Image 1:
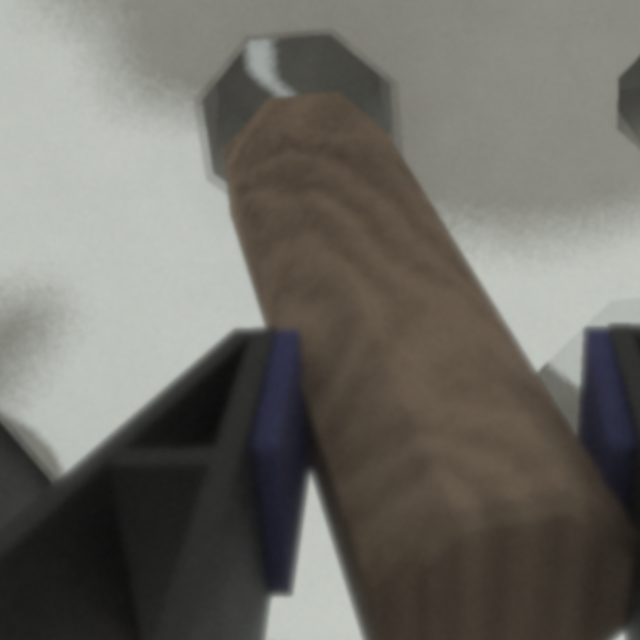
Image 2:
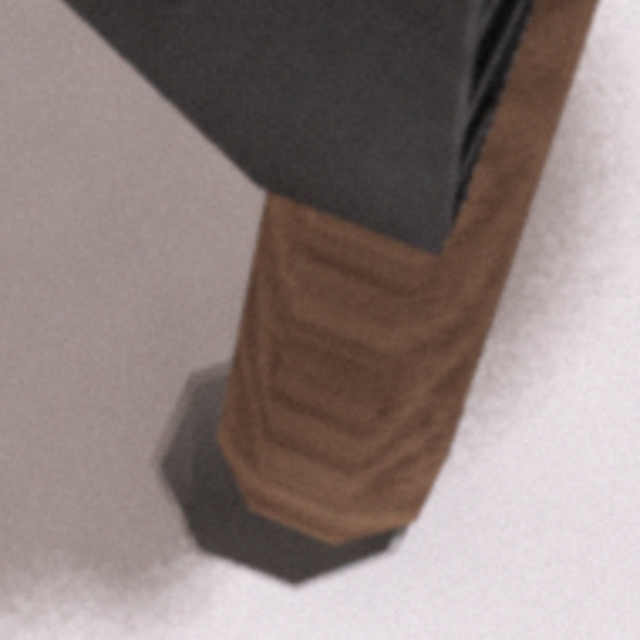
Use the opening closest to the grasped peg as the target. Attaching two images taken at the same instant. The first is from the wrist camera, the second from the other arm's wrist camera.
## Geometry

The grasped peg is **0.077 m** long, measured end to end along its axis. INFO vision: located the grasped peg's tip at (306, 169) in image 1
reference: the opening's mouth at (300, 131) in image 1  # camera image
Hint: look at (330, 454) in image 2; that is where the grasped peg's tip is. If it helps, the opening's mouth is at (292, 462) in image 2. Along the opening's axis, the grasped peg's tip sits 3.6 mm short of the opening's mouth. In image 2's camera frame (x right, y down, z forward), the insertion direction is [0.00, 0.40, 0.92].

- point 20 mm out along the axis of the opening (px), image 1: (305, 201)
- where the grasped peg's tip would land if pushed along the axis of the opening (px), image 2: (327, 472)
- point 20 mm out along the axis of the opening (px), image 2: (307, 352)
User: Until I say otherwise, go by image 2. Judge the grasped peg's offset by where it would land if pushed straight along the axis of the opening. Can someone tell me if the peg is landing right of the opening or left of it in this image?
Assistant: It's landing right of it.
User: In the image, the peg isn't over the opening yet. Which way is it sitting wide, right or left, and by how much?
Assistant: Right, 3.3 mm
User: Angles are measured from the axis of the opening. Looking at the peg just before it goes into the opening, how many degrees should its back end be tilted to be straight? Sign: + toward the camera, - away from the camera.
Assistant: +8.1°
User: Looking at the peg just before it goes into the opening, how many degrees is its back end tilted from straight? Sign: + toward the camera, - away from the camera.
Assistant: -8.1°
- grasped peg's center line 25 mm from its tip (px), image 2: (377, 279)
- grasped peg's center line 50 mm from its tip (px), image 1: (412, 400)
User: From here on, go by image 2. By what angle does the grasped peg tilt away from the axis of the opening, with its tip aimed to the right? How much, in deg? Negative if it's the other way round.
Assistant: -3.3
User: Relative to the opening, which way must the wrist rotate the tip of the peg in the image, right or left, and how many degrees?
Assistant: Right, 3.3 degrees
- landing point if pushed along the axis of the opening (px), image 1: (306, 158)
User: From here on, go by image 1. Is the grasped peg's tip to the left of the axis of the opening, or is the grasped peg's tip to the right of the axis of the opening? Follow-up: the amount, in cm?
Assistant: right, 0.04 cm
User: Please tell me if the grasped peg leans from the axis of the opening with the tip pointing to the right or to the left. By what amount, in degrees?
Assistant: left, 8.7 deg
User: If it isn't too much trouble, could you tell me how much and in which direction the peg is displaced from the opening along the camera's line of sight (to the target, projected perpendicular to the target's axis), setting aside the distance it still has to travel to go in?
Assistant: 3.3 mm away from the camera
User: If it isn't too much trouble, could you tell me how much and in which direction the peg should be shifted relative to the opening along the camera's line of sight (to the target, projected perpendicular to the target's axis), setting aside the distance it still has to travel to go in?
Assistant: 3.3 mm toward the camera
